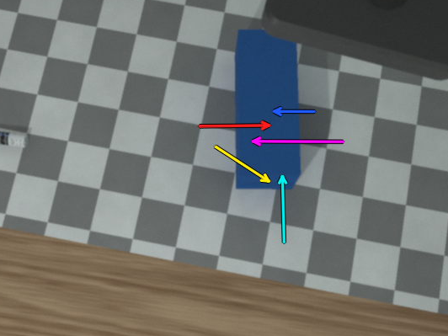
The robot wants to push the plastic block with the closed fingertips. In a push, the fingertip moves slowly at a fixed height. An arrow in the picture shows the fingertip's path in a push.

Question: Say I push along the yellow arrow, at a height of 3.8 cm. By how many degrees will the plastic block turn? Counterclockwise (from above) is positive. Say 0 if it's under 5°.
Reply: 19
